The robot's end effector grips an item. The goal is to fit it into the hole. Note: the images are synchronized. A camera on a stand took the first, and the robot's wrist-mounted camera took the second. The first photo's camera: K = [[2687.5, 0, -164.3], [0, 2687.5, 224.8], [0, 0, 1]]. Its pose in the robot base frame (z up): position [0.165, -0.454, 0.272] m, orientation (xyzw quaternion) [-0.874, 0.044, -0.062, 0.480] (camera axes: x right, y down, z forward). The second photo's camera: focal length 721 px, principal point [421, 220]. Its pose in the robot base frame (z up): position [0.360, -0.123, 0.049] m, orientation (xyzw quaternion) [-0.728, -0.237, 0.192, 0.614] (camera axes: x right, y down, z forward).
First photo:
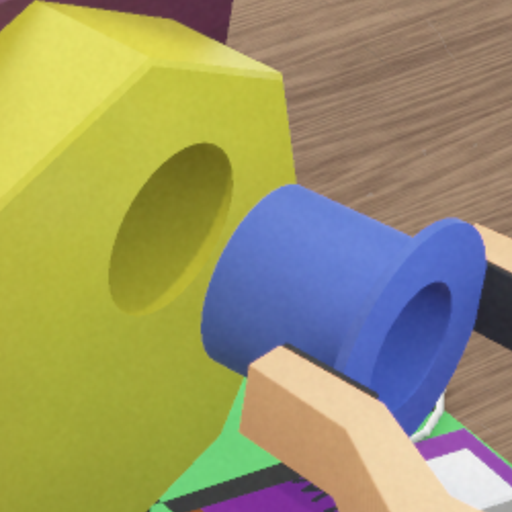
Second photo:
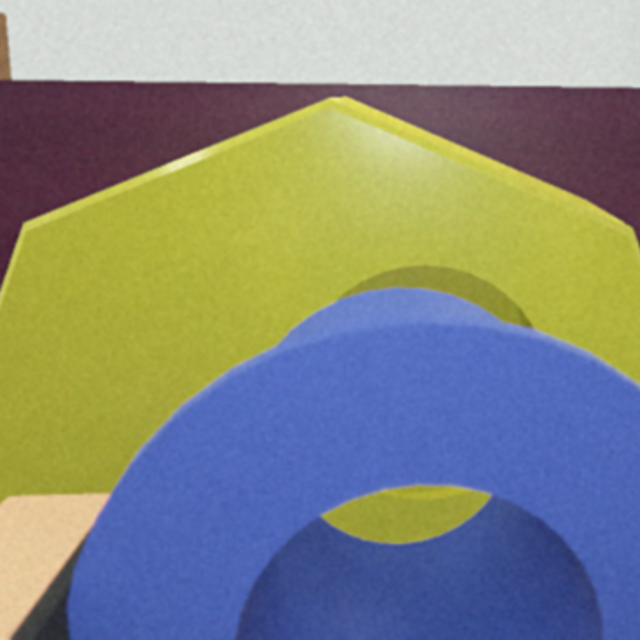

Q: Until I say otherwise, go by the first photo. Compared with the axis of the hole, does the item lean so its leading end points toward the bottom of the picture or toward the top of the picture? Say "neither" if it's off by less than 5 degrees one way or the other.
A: neither
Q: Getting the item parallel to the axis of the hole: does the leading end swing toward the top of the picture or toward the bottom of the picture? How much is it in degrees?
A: Up, 2 degrees
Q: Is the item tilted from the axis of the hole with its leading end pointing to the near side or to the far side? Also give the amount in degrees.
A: Near side, 2 degrees
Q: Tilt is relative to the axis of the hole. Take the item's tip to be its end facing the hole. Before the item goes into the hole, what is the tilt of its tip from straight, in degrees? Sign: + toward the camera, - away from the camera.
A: +2°
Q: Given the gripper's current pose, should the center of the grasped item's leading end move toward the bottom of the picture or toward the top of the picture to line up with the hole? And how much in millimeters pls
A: Down, 0.6 mm
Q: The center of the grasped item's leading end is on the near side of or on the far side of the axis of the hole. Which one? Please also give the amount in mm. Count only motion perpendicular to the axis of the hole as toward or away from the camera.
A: Near side, 4.5 mm
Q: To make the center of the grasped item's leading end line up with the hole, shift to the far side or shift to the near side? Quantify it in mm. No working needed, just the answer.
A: Far side, 4.5 mm
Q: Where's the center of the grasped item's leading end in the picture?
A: [259, 274]
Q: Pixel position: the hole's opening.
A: [171, 230]
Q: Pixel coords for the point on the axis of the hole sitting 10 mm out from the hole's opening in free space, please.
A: [213, 252]
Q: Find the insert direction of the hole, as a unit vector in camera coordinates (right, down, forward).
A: [-0.70, -0.42, 0.58]
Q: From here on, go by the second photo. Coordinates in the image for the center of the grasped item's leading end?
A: [400, 440]
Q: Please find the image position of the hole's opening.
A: [424, 385]
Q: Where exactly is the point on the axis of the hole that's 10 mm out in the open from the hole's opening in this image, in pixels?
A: [425, 416]
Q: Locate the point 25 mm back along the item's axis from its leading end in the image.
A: [414, 587]
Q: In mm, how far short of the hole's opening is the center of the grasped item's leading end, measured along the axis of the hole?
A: 22.8 mm
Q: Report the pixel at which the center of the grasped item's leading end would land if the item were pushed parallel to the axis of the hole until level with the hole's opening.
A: [402, 365]
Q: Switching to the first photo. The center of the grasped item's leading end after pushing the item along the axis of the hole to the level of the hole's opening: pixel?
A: [163, 221]
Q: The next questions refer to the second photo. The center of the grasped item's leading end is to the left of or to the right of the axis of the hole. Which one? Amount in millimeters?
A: Left, 3.2 mm
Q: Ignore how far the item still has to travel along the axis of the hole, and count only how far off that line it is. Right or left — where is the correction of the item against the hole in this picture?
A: Right
